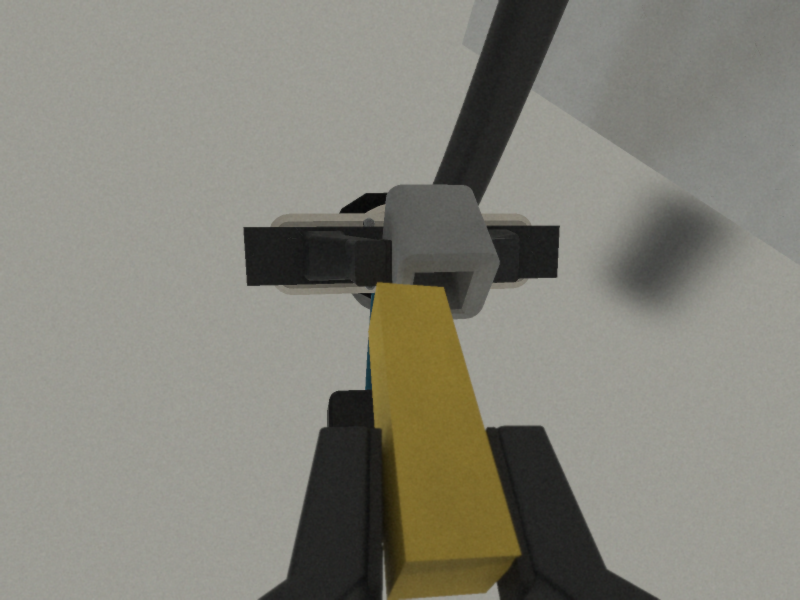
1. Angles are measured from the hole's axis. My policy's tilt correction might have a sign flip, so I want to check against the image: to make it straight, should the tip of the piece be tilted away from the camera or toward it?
The tip should be tilted toward the camera.

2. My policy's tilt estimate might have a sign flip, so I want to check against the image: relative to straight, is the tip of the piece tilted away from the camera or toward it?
The tip is tilted away from the camera.

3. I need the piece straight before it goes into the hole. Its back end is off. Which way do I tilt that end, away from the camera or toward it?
Away from the camera.

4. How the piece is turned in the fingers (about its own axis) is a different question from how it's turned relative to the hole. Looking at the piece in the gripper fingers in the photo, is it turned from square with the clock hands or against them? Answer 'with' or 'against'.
with

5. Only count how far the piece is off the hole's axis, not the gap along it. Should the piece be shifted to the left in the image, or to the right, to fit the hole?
It should be shifted to the right.

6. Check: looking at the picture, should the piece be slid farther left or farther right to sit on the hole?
Farther right

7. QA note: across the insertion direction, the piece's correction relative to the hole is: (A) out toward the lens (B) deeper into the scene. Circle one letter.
B

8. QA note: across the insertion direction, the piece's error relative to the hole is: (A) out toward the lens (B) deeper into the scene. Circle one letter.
A

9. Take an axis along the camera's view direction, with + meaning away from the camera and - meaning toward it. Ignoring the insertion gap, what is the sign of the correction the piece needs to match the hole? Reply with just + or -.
+

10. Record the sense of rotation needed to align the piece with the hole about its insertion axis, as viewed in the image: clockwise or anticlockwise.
anticlockwise
